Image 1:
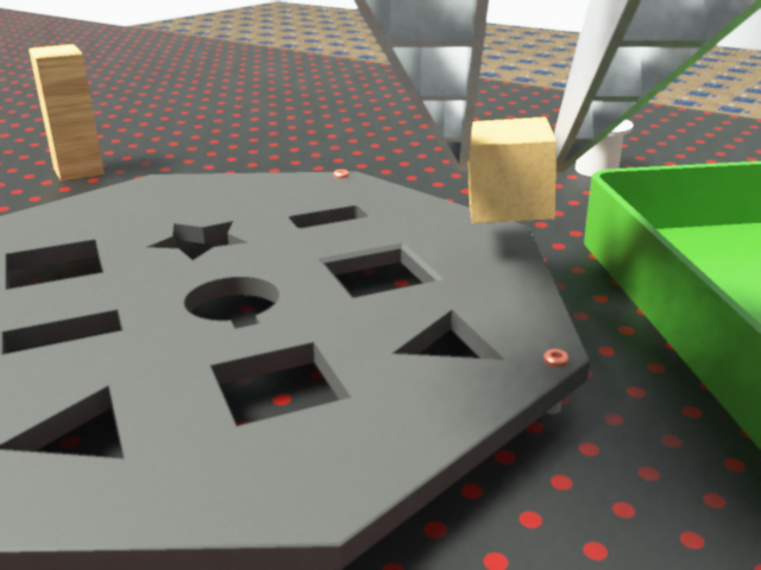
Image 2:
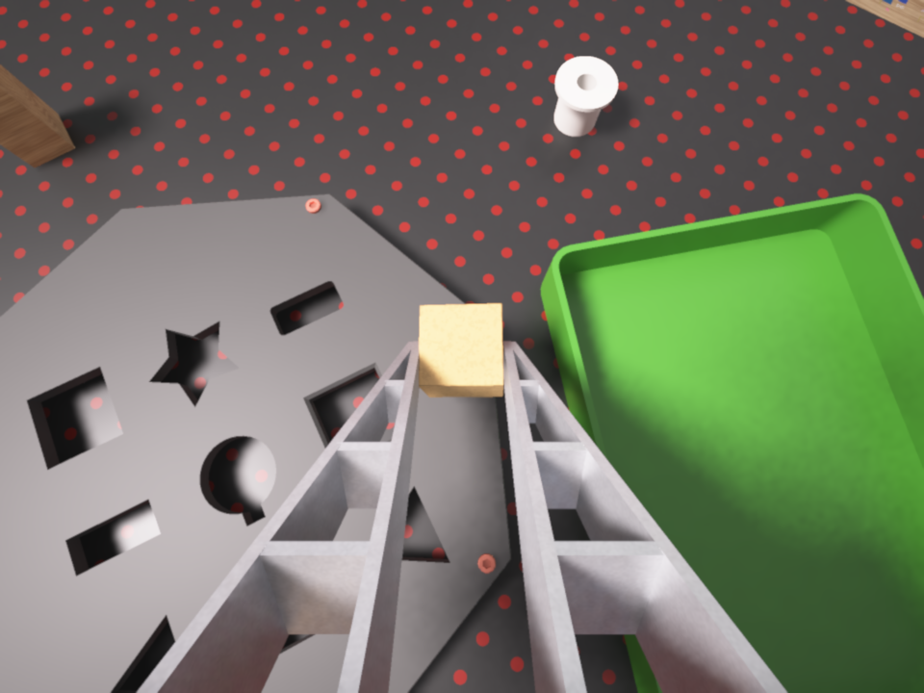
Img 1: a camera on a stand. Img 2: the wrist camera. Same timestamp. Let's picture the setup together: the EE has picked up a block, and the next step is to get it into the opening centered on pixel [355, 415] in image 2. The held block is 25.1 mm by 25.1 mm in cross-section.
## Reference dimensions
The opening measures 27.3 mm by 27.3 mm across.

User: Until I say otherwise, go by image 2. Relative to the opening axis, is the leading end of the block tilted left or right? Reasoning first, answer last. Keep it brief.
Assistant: Leading end at [465, 361]
20 mm back along its center line: [461, 347]
If it were straight, that would be at [466, 348]
The difference has a component of 4.6 px left
At about 3.23 px/mm, that's 4.6 / 3.23 = 1.4 mm
Its tail end leans asin(1.4 / 20) = 4° that way, so its leading end points right
Answer: right
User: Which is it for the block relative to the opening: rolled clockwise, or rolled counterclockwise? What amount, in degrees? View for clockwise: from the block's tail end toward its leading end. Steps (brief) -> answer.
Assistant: Across its leading end, its midline runs from [430, 361] to [501, 360]
Matched to the opening, that would run from [433, 377] to [497, 345]
So it's rolled about 27° clockwise
Answer: clockwise, 27°
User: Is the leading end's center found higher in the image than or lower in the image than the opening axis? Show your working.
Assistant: Leading end at [465, 361], opening at [355, 415]
Gap along the axis ≈ 14.3 mm
Pushed straight in, it lands at [465, 369]
Its miss has a component of 46.3 px up in the image
Scale that way ≈ 2.66 px/mm
Offset = 46.3 / 2.66 = 17.4 mm
Answer: higher
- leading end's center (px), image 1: [509, 207]
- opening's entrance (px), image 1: [379, 268]
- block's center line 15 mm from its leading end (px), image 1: [509, 161]
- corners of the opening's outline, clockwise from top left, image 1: [323, 259], [401, 244], [438, 278], [354, 295]
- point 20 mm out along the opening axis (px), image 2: [342, 409]
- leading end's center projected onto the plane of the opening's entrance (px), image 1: [507, 247]
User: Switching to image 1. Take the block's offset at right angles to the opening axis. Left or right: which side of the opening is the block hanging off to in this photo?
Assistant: right
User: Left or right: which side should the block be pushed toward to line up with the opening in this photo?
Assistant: left
